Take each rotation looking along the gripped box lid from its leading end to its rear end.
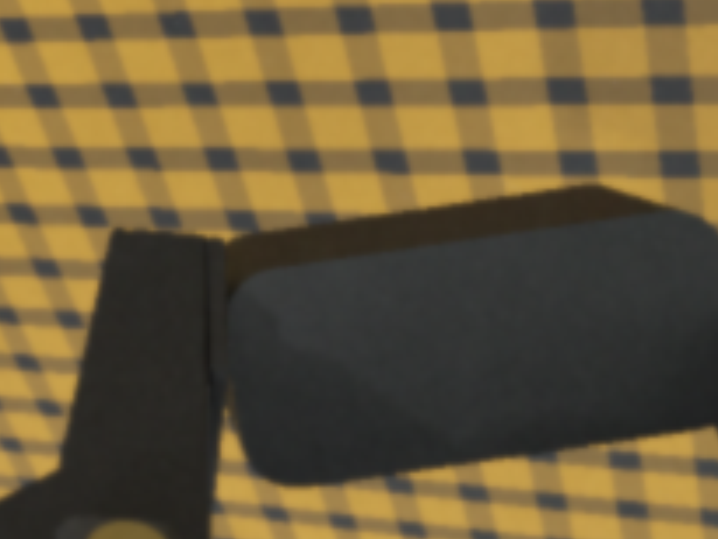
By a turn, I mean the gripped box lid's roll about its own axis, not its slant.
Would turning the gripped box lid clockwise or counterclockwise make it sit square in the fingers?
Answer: counterclockwise
